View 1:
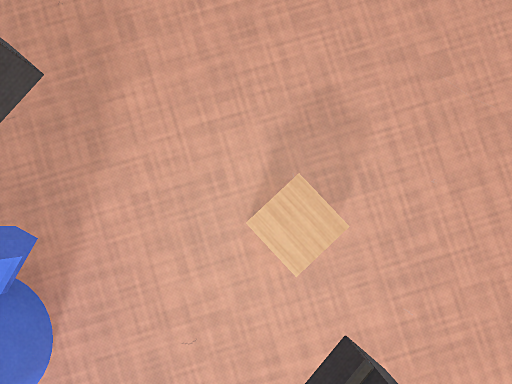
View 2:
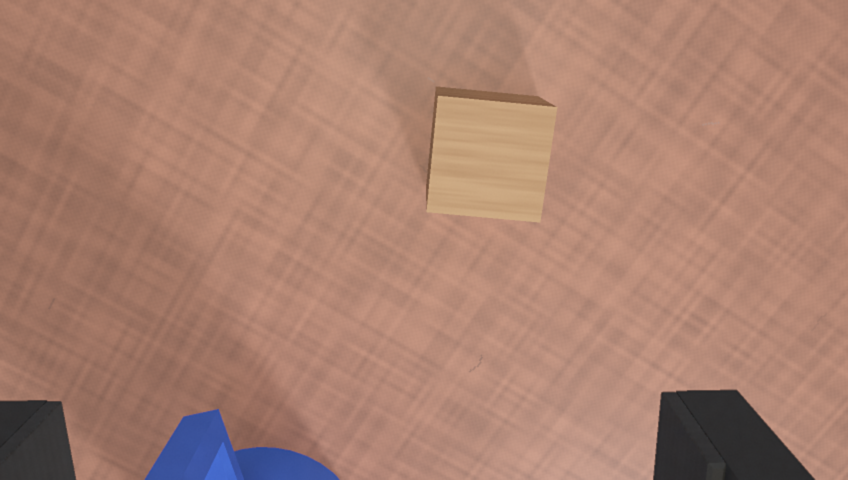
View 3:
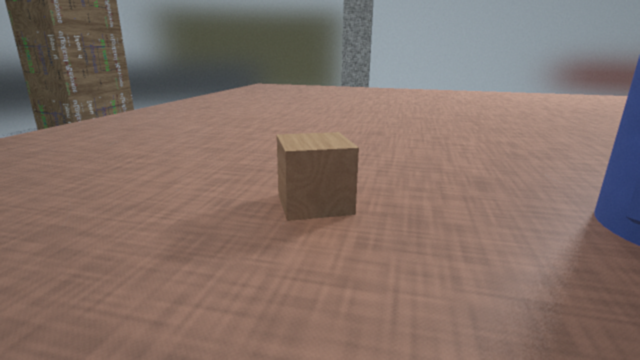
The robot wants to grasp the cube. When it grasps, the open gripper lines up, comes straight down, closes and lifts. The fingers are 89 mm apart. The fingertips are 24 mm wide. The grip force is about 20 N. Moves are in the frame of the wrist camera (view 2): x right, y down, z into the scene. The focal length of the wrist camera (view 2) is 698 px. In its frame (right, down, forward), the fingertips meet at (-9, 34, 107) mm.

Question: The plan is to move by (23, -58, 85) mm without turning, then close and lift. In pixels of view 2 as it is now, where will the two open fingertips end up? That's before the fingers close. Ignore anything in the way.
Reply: (313, 157) and (635, 152)

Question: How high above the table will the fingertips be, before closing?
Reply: 29 mm

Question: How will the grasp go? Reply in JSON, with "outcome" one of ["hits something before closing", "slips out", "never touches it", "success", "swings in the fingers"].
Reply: {"outcome": "success"}

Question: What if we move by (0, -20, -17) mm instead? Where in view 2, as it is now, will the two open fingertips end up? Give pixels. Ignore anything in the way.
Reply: (11, 358) and (696, 347)

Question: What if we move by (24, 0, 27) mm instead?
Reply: (268, 422) and (731, 415)
